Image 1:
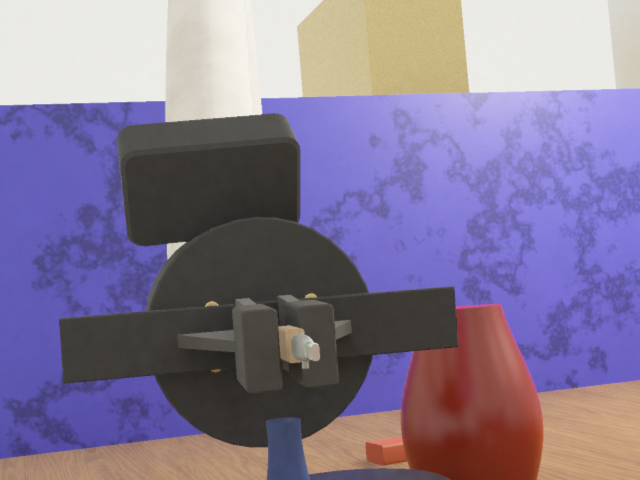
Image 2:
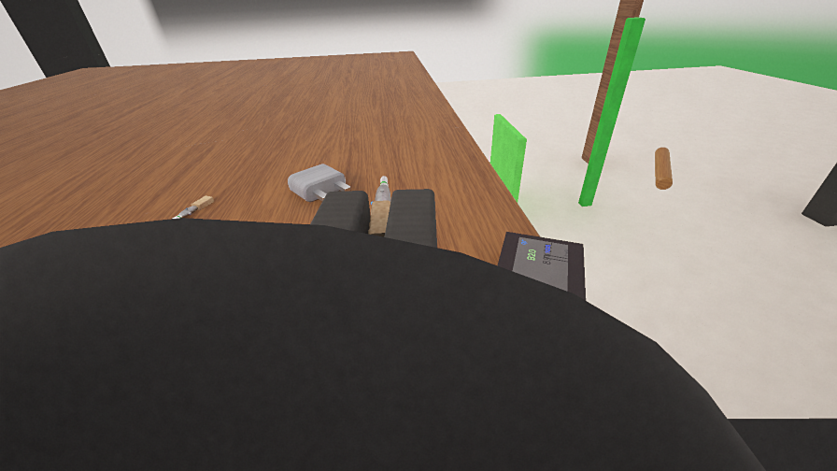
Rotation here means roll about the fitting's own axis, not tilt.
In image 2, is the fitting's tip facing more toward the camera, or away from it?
Away
